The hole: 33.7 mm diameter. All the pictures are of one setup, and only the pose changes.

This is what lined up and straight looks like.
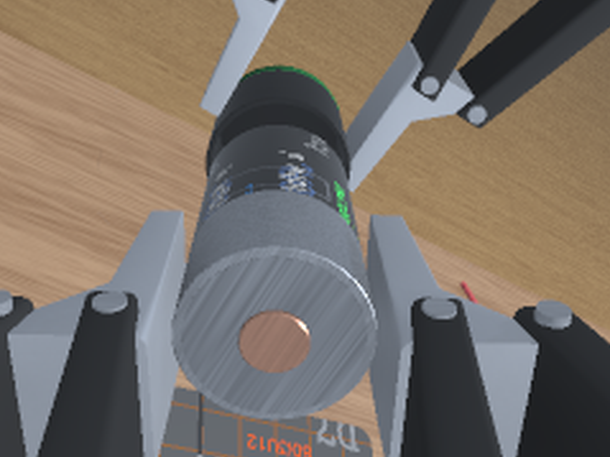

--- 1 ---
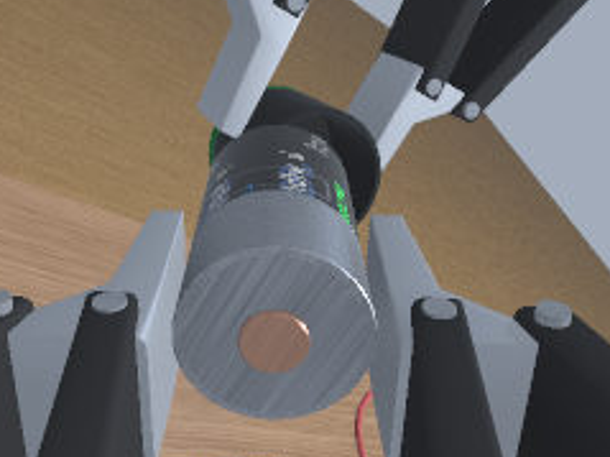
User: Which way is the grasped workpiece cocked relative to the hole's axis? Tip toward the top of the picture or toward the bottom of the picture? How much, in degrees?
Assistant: 4° up
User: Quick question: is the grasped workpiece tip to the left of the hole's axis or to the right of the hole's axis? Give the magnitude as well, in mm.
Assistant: 13.8 mm left
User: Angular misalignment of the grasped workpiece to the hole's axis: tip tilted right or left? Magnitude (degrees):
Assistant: 22° right
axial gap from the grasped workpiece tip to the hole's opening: 8.0 mm

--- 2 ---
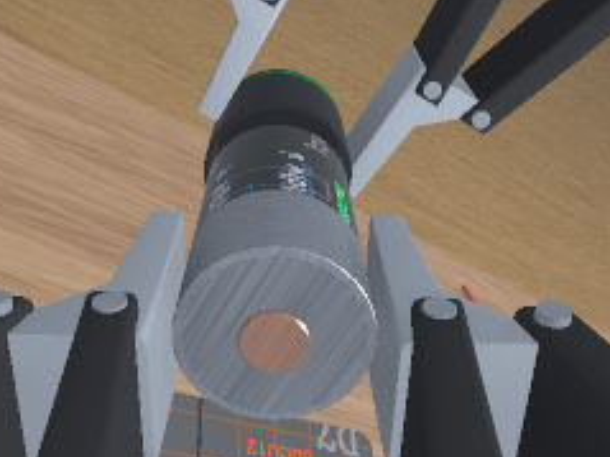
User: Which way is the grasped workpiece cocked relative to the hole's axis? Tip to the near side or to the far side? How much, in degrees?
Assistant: 0°
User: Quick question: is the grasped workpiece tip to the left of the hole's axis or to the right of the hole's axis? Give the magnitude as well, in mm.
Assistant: 0.0 mm
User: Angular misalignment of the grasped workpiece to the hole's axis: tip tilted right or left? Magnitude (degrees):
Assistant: 0°
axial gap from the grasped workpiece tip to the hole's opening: 11.0 mm

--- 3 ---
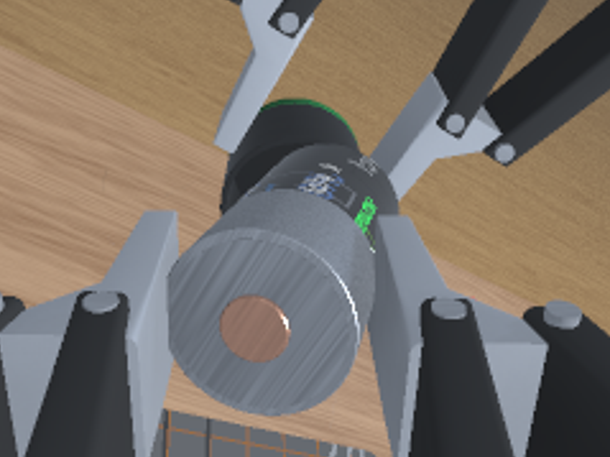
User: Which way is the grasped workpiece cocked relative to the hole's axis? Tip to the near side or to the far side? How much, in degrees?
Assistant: 8° to the far side
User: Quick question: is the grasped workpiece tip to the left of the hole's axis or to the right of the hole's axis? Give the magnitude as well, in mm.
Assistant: 7.7 mm right
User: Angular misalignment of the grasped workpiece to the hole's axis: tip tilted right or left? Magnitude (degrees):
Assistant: 14° right
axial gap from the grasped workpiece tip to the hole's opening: 4.6 mm

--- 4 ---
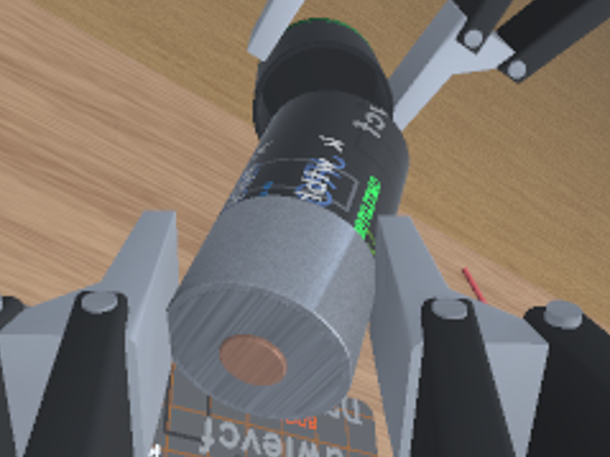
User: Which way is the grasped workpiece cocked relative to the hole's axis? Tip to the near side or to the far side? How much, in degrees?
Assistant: 11° to the near side
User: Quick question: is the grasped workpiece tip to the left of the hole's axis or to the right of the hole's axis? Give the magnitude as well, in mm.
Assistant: 1.4 mm right
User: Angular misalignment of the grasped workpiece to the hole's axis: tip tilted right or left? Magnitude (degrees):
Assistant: 18° right
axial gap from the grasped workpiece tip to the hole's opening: 28.4 mm

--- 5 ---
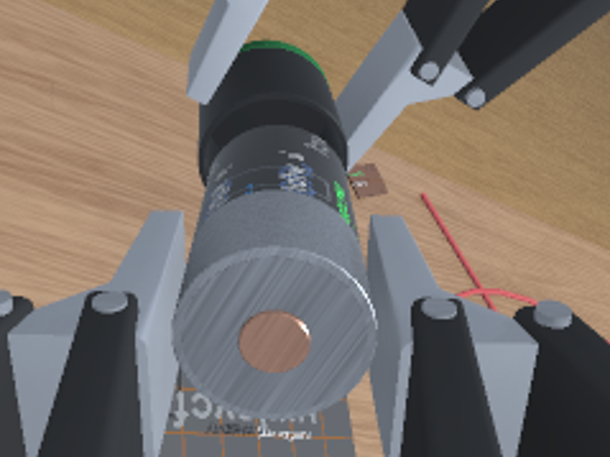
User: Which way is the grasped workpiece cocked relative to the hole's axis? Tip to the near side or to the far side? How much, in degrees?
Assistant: 10° to the far side
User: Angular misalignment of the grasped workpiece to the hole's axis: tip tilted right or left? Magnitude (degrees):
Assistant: 4° right
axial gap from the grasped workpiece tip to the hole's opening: 9.9 mm

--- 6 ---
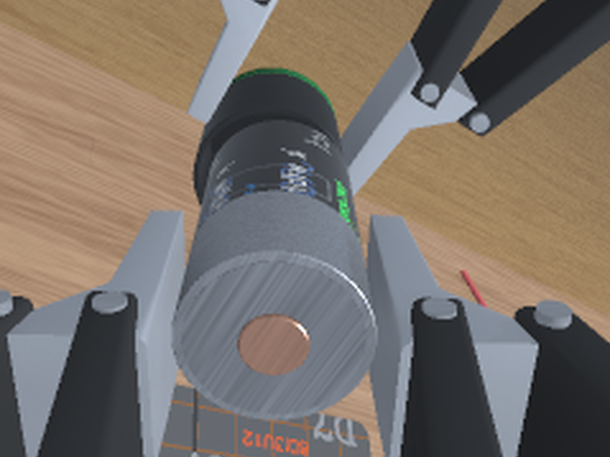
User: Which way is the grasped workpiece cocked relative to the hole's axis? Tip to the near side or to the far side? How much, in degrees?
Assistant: 0°
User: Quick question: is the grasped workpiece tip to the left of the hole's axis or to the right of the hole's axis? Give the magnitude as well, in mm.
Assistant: 2.3 mm right
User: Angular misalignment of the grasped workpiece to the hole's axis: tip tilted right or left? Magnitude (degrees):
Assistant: 0°
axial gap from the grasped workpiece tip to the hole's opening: 5.3 mm

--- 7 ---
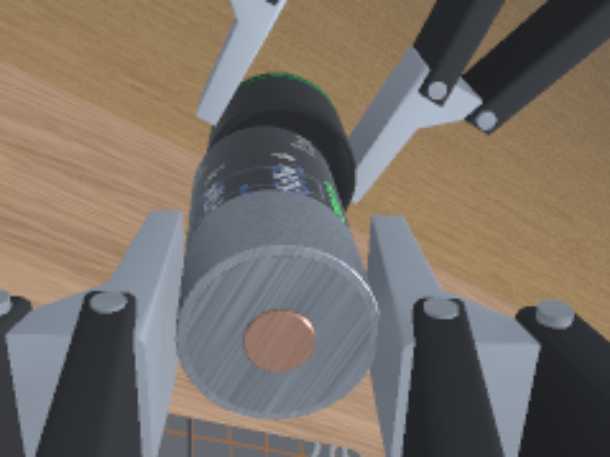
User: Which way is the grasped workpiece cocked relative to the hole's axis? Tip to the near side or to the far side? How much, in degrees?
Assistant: 1° to the near side
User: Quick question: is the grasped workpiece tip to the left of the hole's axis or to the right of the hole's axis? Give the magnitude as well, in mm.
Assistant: 4.3 mm left
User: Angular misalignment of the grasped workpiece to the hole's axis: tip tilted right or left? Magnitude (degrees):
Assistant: 2° left
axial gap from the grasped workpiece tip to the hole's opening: 4.9 mm
